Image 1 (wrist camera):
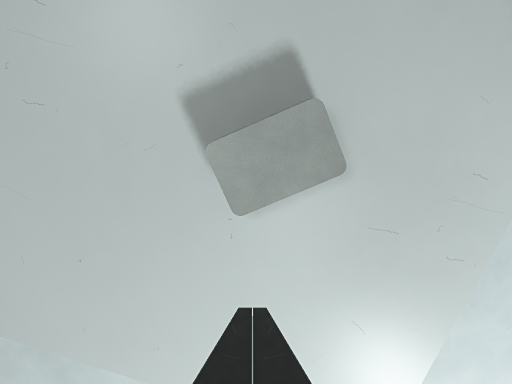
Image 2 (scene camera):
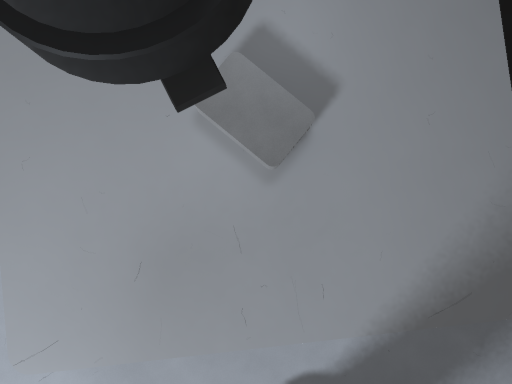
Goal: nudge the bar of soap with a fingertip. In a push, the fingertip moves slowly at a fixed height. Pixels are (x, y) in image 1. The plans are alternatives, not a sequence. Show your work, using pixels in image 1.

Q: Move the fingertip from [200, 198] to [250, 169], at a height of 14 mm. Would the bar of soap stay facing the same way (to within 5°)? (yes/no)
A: Center of mass: [275, 156]
Looking along the push, its line passes 1 mm left of the center of mass.
That leaves almost no lever to turn it.
Answer: yes

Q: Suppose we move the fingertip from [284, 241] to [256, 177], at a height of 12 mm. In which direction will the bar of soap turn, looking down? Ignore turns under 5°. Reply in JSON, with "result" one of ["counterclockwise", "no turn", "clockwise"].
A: Center of mass: [275, 156]
Looking along the push, its line passes 17 mm left of the center of mass.
Pushing on the left turns it clockwise.
Answer: {"result": "clockwise"}

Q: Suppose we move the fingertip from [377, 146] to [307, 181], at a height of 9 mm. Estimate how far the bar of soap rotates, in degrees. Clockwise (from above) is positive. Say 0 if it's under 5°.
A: Center of mass: [275, 156]
Looking along the push, its line passes 26 mm left of the center of mass.
Pushing on the left turns it clockwise.
Answer: 23

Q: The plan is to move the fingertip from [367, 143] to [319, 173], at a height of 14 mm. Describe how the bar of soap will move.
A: Center of mass: [275, 156]
Looking along the push, its line passes 26 mm left of the center of mass.
Pushing on the left turns it clockwise.
Answer: It slides, and turns clockwise by about 20° (seen from above).

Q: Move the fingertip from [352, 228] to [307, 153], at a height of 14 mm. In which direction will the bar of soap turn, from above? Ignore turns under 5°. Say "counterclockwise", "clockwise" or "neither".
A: Center of mass: [275, 156]
Looking along the push, its line passes 20 mm right of the center of mass.
Pushing on the right turns it counterclockwise.
Answer: counterclockwise

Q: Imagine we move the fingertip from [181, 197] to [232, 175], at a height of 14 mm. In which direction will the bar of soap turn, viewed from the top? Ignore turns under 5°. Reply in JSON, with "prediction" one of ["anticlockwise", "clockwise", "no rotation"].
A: Center of mass: [275, 156]
The line of the push goes through the center of mass.
That leaves almost no lever to turn it.
Answer: {"prediction": "no rotation"}
